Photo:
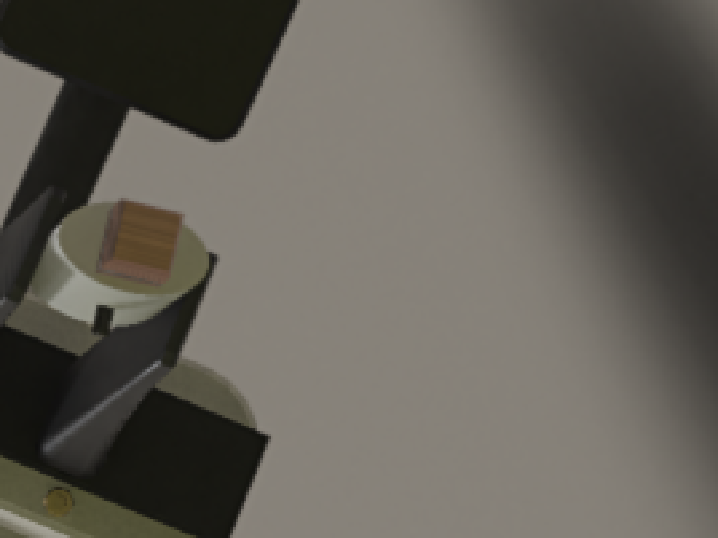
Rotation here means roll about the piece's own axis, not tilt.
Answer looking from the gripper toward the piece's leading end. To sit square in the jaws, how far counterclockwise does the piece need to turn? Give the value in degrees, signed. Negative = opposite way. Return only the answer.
9
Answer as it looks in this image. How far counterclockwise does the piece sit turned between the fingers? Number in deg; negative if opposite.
9
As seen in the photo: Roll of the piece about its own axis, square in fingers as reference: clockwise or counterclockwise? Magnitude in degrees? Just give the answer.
Counterclockwise, 9°
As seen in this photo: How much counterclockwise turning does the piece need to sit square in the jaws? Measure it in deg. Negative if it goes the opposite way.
-9
